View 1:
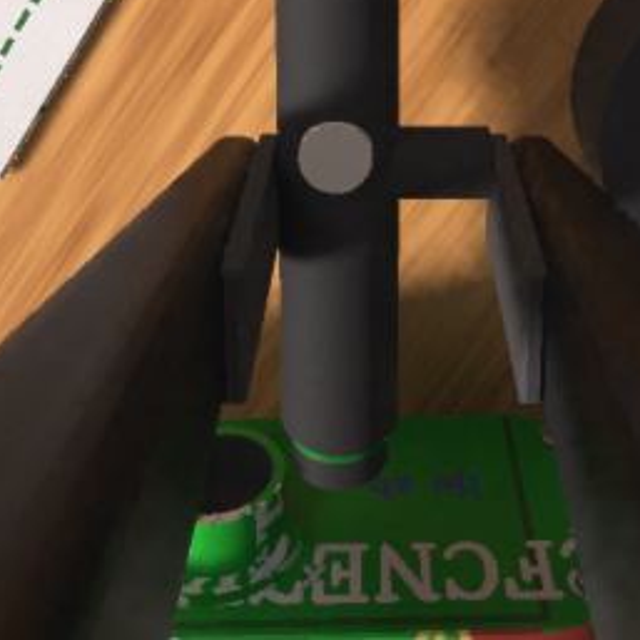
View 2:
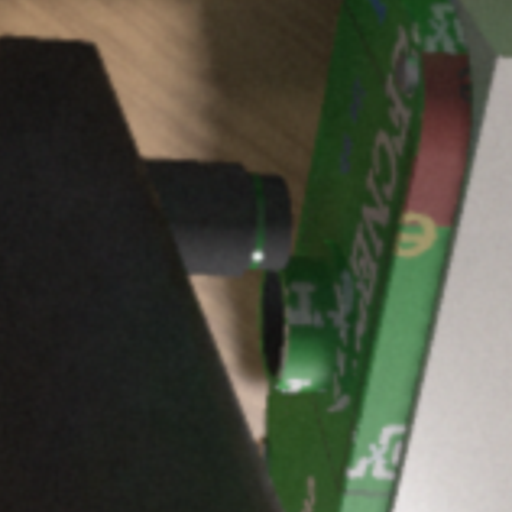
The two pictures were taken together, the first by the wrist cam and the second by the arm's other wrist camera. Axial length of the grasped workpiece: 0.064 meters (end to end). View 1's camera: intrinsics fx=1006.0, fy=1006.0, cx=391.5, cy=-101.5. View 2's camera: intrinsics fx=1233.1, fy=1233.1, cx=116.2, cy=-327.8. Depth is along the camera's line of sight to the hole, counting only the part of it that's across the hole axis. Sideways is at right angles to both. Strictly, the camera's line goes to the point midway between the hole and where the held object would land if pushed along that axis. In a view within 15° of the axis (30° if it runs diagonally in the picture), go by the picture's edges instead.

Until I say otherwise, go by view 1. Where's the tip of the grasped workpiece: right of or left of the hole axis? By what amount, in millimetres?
right, 13.6 mm
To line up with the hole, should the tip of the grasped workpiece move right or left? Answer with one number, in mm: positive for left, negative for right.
13.6
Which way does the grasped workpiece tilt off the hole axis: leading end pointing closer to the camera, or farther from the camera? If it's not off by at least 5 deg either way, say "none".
none
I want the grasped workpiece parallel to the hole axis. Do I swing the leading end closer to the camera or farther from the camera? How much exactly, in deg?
0 deg
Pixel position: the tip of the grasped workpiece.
(340, 456)
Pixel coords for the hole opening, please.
(217, 472)
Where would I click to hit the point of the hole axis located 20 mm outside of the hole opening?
(212, 305)
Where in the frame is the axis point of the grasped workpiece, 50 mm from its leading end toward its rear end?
(337, 23)
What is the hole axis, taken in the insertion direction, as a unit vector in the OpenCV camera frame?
[0.00, 0.99, 0.16]
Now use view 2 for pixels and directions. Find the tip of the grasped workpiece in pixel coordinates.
(281, 221)
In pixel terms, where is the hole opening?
(272, 320)
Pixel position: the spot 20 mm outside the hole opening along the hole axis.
(112, 312)
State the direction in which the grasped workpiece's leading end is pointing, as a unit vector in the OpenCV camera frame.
[0.99, 0.10, 0.10]
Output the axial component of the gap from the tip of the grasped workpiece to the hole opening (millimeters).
0.8 mm
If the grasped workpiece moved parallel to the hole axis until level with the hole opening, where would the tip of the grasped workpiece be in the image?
(288, 221)
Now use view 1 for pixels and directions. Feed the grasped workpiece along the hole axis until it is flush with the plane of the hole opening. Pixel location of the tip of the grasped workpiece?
(340, 463)
